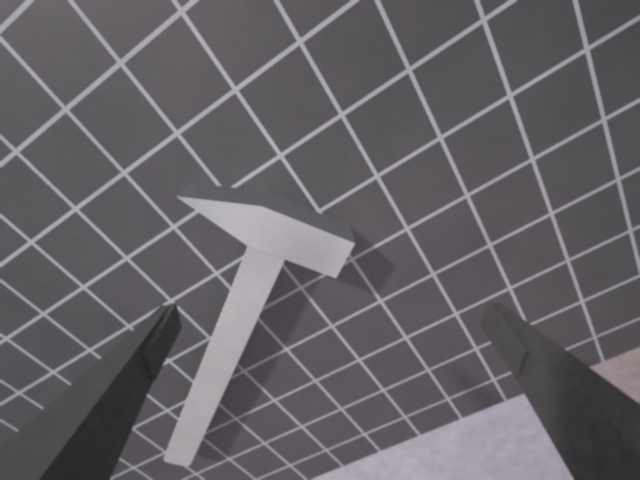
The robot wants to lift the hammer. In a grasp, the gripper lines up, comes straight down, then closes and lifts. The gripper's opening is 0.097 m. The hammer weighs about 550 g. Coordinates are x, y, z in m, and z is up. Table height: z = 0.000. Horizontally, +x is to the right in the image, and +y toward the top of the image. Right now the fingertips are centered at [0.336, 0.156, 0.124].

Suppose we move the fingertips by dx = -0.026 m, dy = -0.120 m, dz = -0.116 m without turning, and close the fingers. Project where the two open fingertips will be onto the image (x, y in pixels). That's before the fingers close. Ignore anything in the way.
[226, 342] and [350, 341]

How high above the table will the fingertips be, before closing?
0.008 m

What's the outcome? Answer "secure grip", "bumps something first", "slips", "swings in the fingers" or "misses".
bumps something first

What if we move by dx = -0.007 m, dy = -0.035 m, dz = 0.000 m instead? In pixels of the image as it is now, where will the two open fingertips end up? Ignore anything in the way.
[179, 393] and [444, 390]

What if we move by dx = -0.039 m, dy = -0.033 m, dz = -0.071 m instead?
[163, 280] and [341, 280]

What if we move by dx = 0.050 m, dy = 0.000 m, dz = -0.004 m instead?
[335, 304] and [623, 303]

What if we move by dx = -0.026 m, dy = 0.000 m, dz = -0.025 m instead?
[132, 274] and [386, 273]

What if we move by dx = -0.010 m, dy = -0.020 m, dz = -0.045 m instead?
[200, 287] and [409, 286]

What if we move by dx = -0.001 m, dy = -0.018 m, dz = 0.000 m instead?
[186, 356] and [469, 354]

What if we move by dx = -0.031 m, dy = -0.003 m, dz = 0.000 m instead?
[83, 323] and [387, 321]

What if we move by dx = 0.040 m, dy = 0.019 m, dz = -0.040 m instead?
[306, 211] and [545, 212]
